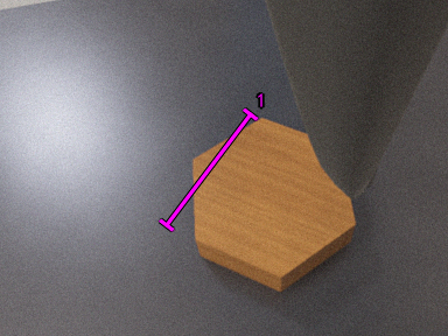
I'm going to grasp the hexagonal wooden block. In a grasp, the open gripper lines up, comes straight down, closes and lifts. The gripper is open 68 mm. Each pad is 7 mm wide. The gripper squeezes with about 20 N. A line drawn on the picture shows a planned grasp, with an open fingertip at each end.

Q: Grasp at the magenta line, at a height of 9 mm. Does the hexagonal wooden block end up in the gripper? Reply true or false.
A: false
